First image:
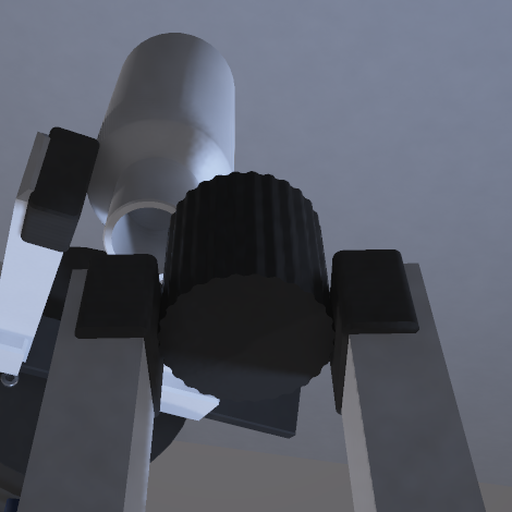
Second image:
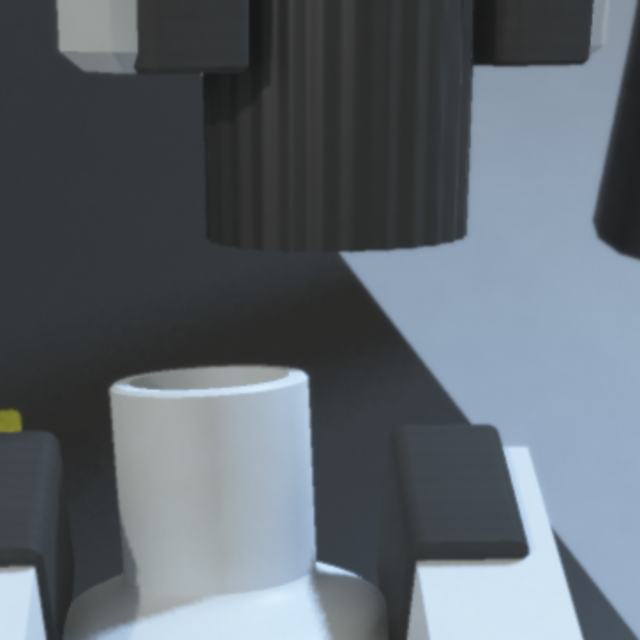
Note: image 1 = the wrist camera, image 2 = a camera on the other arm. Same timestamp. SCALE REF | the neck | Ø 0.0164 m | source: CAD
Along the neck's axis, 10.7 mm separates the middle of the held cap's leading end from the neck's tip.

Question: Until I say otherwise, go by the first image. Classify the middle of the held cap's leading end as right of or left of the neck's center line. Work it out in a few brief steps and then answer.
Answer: Leading end at [244, 235], neck at [150, 242]
Gap along the axis ≈ 10.7 mm
Pushed straight on, it lands at [243, 202]
Its miss has a component of 89.5 px right
Scale that way ≈ 5.98 px/mm
Offset = 89.5 / 5.98 = 15.0 mm
=> Right

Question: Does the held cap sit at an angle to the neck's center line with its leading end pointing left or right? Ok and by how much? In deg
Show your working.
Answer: Leading end at [244, 235]
20 mm back along its center line: [245, 325]
If it were straight, that would be at [245, 313]
The difference has a component of 1.7 px right
At about 7.48 px/mm, that's 1.7 / 7.48 = 0.2 mm
Its back end leans asin(0.2 / 20) = 1° that way, so its leading end points left
=> 1 degree left

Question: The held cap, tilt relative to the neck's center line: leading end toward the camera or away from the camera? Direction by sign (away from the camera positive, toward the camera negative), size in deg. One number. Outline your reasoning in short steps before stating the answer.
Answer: If it were straight, the held cap would be seen about 31° from end-on
It's seen about 37° from end-on
Its back end leans 37 - 31 = 6° away from the camera, so its leading end points toward the camera
=> -6

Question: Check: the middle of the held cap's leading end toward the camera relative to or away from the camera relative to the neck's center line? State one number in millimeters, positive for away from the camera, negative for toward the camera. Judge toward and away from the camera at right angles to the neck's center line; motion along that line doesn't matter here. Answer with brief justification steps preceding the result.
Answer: The first image: leading end at [244, 235], neck at [150, 242]
The second image: leading end at [335, 235], neck at [208, 378]
Let g be the gap along the axis, d the offset away from the first image's camera, and s the offset to the right in the first image
s ≈ 15.0 mm
In the first image it looks -3.4 mm out along the axis: 0.53 g + 0.85 d - 0.09 s = -3.4
In the second image it looks 12.2 mm out along the axis: 0.99 g - 0.12 d + 0.03 s = 12.2
Solving: g = 10.8 mm, d = -9.1 mm
=> -9.1
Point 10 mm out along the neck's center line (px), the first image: [145, 274]
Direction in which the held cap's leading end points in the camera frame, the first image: [0.01, -0.64, 0.77]
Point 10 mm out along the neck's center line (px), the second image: [201, 256]
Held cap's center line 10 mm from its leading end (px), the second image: [336, 121]
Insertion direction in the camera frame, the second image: [0.06, 0.98, 0.20]
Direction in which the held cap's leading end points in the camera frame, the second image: [0.02, 0.95, 0.30]
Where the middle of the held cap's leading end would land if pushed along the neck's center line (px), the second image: [340, 353]
